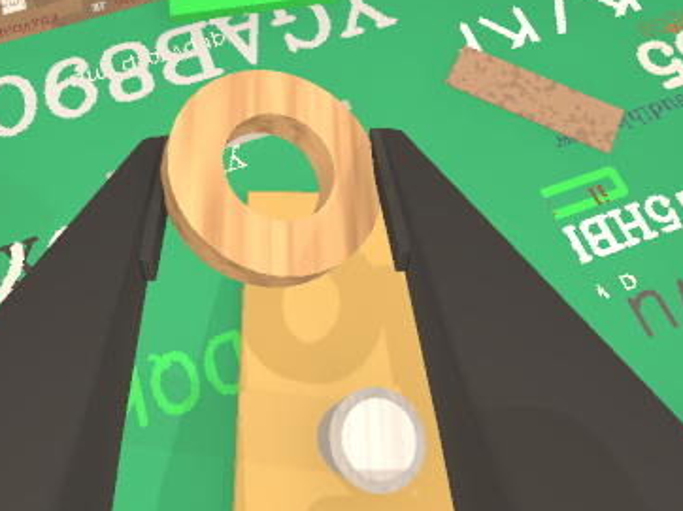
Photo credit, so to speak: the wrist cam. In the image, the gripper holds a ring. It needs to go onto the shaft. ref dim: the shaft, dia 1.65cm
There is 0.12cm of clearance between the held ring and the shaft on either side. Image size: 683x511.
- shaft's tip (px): (379, 438)
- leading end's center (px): (267, 182)
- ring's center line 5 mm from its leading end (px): (276, 170)
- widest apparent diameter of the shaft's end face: 83 px
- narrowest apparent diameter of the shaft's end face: 73 px
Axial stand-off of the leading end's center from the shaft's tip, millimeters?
Hard to tell from nearly end-on: probably 16 to 28 mm. A side view would help.
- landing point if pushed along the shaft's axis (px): (270, 216)
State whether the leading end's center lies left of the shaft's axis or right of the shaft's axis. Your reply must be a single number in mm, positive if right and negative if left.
-18.6
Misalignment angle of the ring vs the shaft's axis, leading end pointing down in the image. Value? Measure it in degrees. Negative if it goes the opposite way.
2
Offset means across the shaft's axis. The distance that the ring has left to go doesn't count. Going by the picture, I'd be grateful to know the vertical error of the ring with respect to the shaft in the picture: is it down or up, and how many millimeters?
Up, 39.3 mm
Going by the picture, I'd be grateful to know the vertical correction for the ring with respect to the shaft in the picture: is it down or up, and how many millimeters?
Down, 39.3 mm
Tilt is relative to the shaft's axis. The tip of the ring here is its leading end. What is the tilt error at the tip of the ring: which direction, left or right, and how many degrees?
Left, 19°
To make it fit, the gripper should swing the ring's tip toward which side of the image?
Right
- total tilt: 19°
